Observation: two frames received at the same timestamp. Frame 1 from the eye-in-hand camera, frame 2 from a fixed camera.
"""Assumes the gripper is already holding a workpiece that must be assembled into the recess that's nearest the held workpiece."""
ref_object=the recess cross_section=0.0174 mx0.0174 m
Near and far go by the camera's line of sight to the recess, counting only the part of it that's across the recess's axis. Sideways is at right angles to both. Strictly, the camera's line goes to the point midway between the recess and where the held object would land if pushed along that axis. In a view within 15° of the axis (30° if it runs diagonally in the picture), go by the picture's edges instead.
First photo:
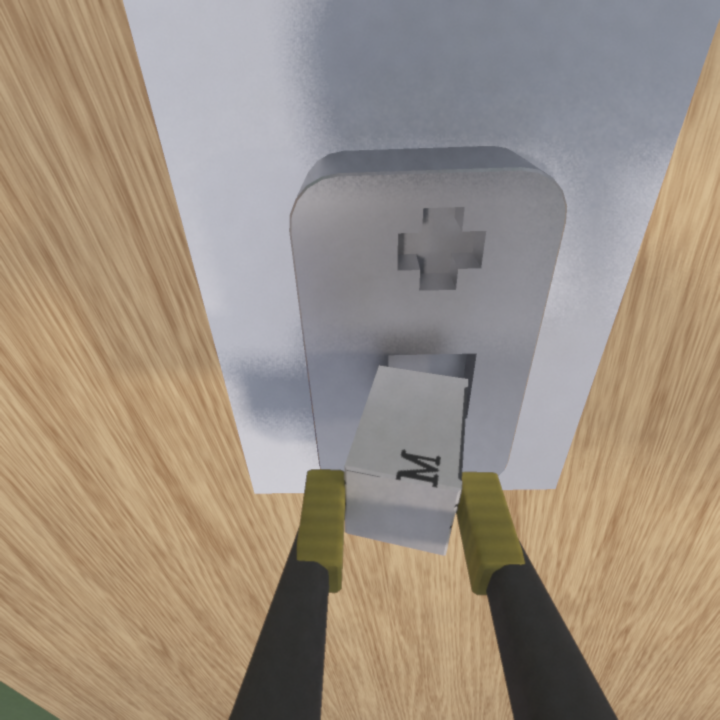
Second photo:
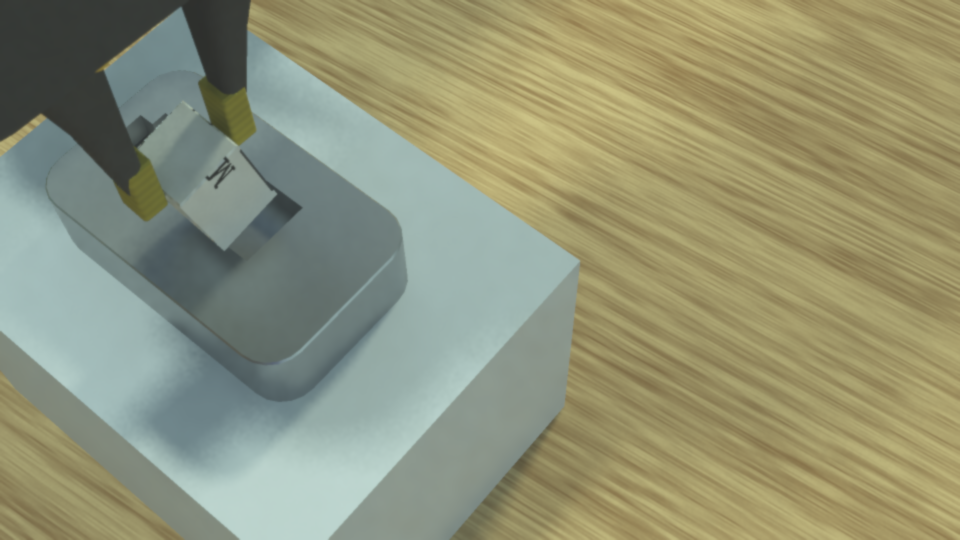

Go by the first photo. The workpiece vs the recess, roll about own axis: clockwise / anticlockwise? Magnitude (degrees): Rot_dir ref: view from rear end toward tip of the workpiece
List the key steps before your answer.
Across its tip, its midline runs from (377, 397) to (461, 411)
Matched to the recess, that would run from (377, 399) to (461, 410)
So it's rolled about 3° clockwise
Answer: Clockwise, 3 degrees

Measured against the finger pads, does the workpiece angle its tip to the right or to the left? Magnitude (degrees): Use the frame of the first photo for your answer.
Right, 13 degrees

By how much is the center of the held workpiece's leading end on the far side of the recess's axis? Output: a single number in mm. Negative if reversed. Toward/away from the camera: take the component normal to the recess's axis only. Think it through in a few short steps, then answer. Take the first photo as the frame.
The first photo: tip at (418, 404), recess at (429, 388)
The second photo: tip at (225, 200), recess at (246, 212)
Let g be the gap along the axis, d the offset away from the first photo's camera, and s the offset to the right in the first photo
s ≈ -2.7 mm
In the first photo it looks 2.6 mm out along the axis: 0.64 g + 0.77 d + 0.02 s = 2.6
In the second photo it looks 3.6 mm out along the axis: 0.55 g - 0.63 d + 0.55 s = 3.6
Solving: g = 6.8 mm, d = -2.2 mm
Answer: -2.2

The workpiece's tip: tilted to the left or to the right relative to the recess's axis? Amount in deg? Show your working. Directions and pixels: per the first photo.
Tip at (418, 404)
20 mm back along its center line: (402, 485)
If it were straight, that would be at (431, 488)
The difference has a component of 28.2 px to the left
At about 6.35 px/mm, that's 28.2 / 6.35 = 4.4 mm
Its rear end leans asin(4.4 / 20) = 13° that way, so its tip points to the right
Answer: Right, 13 degrees
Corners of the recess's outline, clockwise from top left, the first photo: (388, 355), (476, 353), (467, 418), (388, 420)
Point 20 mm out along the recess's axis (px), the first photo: (444, 461)
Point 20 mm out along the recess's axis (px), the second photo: (230, 161)
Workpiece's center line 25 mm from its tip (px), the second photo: (181, 153)
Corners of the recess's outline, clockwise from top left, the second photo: (189, 217), (246, 165), (303, 207), (246, 261)
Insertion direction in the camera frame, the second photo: [0.01, 0.49, 0.87]
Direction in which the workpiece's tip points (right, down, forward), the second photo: [0.16, 0.32, 0.93]
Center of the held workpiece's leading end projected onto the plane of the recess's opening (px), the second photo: (231, 217)
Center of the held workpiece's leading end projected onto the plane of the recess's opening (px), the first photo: (415, 382)
